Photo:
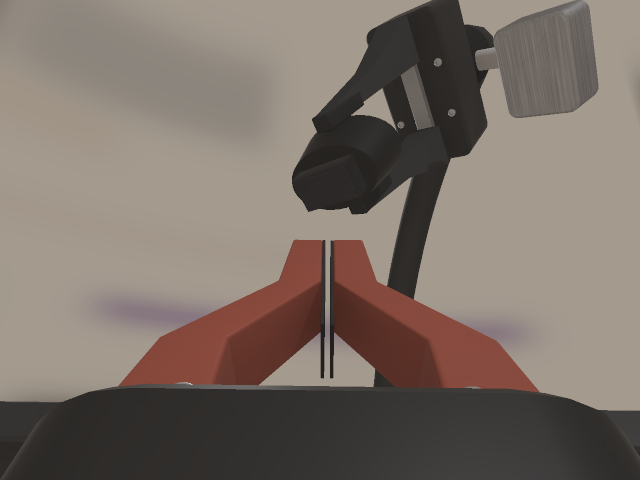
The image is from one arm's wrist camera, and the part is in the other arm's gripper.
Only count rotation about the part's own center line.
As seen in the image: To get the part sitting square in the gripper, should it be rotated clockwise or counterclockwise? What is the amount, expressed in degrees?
clockwise, 3 deg

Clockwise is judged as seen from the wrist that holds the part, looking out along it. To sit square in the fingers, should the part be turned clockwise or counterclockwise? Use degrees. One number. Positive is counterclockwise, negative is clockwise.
3
